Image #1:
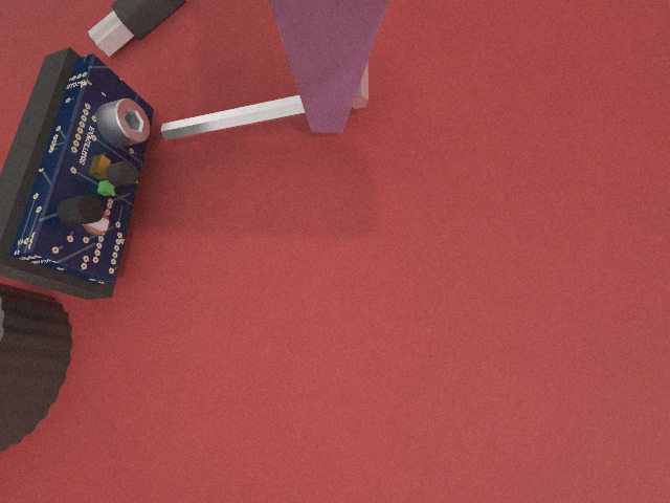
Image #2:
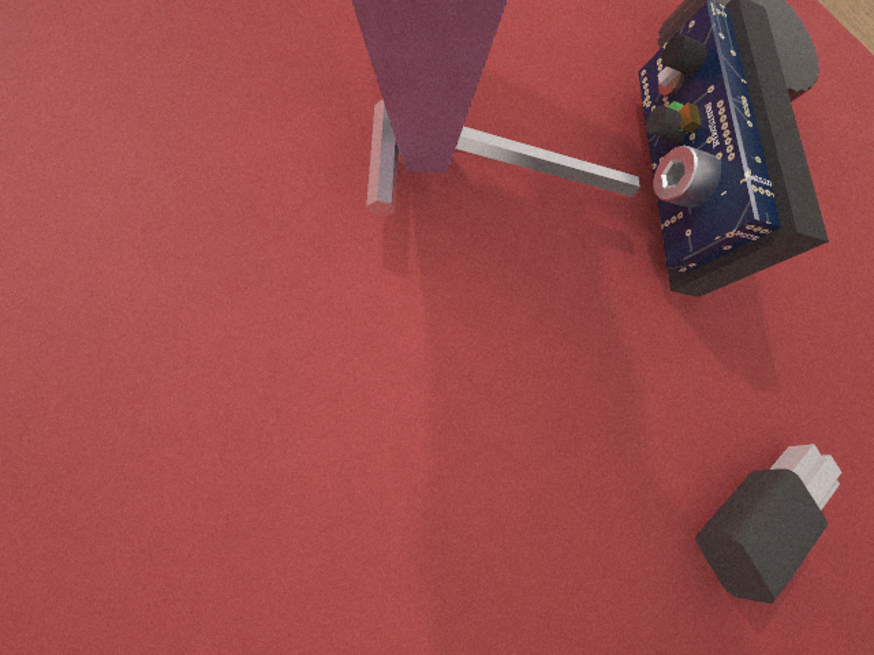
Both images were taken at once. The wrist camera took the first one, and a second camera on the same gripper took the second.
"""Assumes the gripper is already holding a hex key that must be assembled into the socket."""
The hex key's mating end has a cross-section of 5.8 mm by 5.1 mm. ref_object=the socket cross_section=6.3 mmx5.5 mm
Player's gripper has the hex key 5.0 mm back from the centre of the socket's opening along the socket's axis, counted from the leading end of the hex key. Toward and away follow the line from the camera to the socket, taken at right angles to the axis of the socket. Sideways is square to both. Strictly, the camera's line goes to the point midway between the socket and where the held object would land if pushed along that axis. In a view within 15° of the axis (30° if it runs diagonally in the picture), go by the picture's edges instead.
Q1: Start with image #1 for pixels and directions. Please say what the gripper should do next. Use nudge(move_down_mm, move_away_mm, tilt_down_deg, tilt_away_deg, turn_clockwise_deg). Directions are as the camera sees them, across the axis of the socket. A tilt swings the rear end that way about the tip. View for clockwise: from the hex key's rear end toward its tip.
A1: nudge(-5.8, -5.8, -2, -1, 1)
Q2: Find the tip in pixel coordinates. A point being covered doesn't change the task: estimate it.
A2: [166, 132]
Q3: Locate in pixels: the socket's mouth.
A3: [134, 120]
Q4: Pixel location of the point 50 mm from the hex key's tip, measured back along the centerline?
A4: [309, 103]
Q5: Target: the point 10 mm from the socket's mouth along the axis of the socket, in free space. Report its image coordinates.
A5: [160, 113]
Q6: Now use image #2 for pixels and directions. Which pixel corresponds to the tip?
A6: [633, 187]
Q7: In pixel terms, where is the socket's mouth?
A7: [673, 173]
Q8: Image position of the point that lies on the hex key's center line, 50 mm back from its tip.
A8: [451, 136]
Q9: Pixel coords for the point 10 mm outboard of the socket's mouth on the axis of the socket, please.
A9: [641, 163]
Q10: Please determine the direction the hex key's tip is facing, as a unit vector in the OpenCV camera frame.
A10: [0.94, 0.14, 0.32]
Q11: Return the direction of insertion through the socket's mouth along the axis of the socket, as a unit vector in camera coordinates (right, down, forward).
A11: [0.93, 0.14, 0.35]
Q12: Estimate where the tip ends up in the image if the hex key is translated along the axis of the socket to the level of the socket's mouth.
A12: [648, 192]
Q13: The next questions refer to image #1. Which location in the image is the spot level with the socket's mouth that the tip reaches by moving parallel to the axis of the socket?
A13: [153, 135]
